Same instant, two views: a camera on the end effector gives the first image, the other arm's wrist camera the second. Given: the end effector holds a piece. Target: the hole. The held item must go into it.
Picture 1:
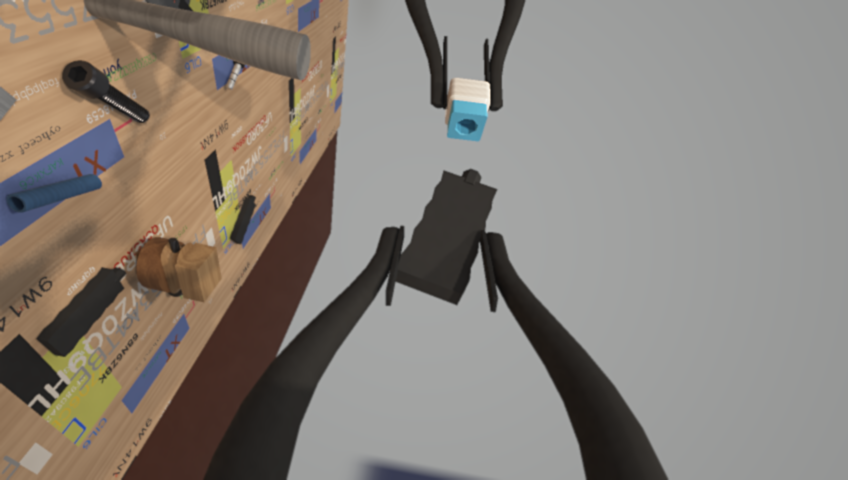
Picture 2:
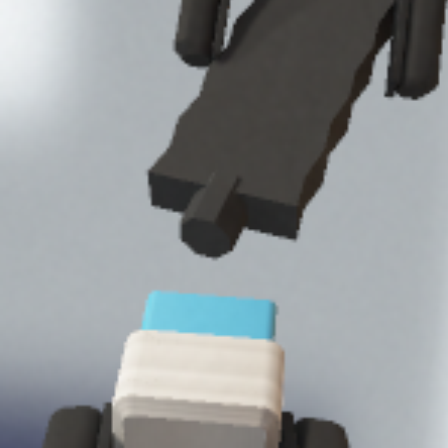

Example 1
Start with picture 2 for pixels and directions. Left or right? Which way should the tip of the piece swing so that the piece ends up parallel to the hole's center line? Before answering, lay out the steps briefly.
Tip at (204, 238)
50 mm back along its center line: (307, 41)
If it were straight, that would be at (228, 88)
The difference has a component of 69.6 px right
At about 5.46 px/mm, that's 69.6 / 5.46 = 12.7 mm
Its back end leans asin(12.7 / 50) = 15° that way, so its tip points left
Final answer: Right

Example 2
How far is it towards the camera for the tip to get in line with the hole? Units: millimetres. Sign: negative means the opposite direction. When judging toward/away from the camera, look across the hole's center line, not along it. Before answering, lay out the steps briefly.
Picture 2: tip at (204, 238), hole at (209, 345)
Picture 1: tip at (471, 176), hole at (466, 127)
Let g be the gap along the axis, d the offset away from picture 2's camera, and s the offset to the right in picture 2
s ≈ -3.0 mm
In picture 2 it looks 16.4 mm out along the axis: 0.64 g - 0.77 d - 0.01 s = 16.4
In picture 1 it looks 21.8 mm out along the axis: 0.69 g + 0.72 d - 0.08 s = 21.8
Solving: g = 28.6 mm, d = 2.5 mm
Final answer: 2.5

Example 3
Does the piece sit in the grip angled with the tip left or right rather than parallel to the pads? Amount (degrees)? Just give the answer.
15° left

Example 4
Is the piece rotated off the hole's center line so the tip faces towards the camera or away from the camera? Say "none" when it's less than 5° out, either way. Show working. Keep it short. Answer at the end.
Tip at (204, 238)
50 mm back along its center line: (307, 41)
If it were straight, that would be at (228, 88)
The difference has a component of 65.7 px towards the camera
At about 5.15 px/mm, that's 65.7 / 5.15 = 12.8 mm
Its back end leans asin(12.8 / 50) = 15° that way, so its tip points away from the camera
Final answer: Away

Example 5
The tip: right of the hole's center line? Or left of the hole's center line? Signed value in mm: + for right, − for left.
-3.0
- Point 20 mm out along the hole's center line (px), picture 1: (466, 158)
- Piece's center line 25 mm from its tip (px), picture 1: (458, 210)
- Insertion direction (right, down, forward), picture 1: [0.06, -0.87, 0.48]
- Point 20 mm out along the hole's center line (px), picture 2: (221, 260)
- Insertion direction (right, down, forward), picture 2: [-0.13, 0.68, -0.72]
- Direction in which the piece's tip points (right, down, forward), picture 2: [-0.39, 0.78, -0.49]
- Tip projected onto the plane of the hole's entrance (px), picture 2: (185, 355)
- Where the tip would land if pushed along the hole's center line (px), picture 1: (472, 131)
